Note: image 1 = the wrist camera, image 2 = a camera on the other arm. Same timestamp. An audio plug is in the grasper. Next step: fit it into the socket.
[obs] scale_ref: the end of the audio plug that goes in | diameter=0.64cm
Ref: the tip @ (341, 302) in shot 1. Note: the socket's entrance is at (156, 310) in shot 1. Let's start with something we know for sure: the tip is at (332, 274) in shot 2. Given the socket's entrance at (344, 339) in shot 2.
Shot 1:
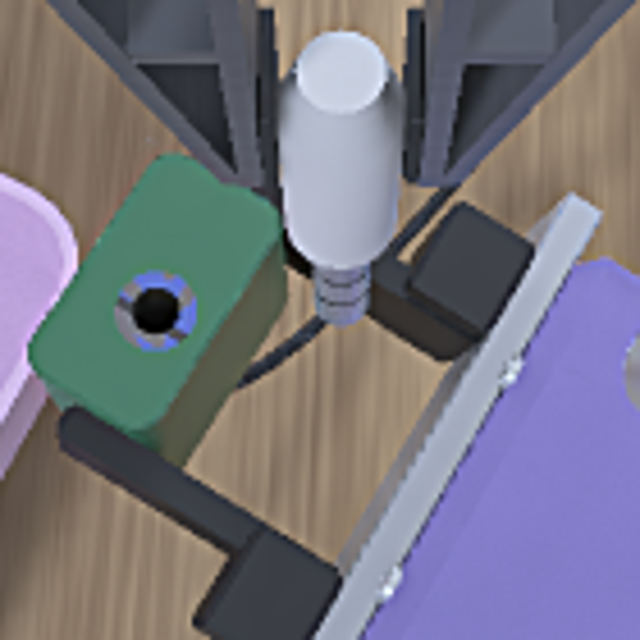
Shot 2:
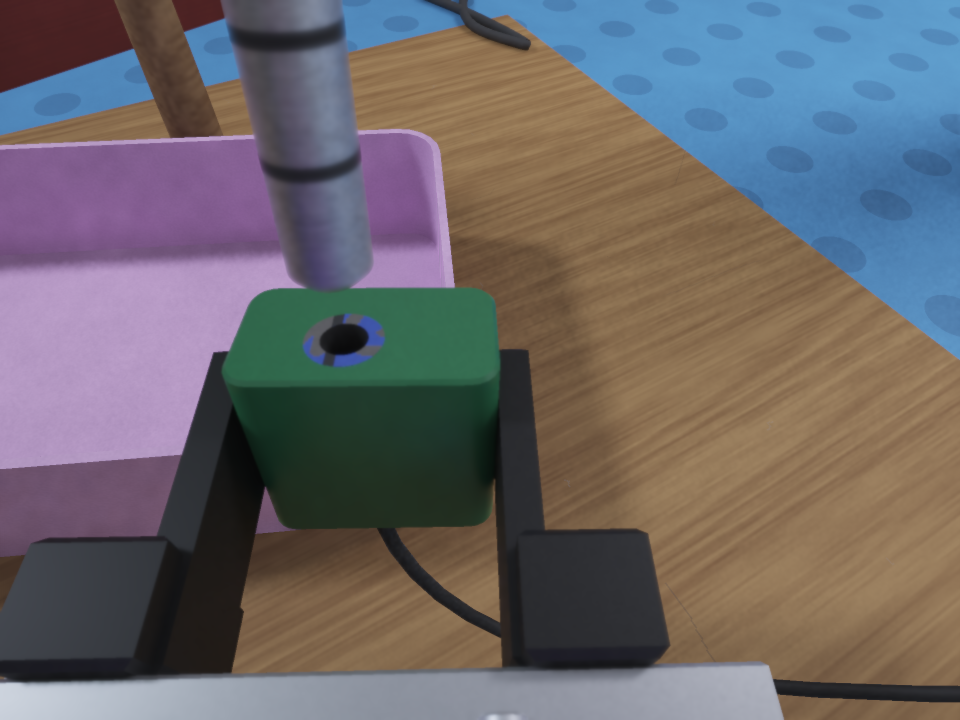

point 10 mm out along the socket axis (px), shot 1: (147, 289)
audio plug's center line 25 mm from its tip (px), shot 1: (341, 232)
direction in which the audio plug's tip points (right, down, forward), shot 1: [0.00, 0.34, 0.94]
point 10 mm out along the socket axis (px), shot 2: (333, 279)
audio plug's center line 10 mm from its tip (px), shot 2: (309, 146)
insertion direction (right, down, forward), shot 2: [-0.02, 0.73, 0.68]
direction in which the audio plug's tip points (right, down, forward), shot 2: [-0.02, 0.73, 0.68]
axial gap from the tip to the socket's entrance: 28.2 mm
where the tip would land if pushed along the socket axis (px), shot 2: (372, 491)
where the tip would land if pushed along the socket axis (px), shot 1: (341, 363)
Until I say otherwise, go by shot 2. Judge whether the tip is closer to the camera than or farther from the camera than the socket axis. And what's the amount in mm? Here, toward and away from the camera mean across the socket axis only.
26.0 mm closer
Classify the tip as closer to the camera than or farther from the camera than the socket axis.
closer
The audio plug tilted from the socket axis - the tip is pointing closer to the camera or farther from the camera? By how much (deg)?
0°
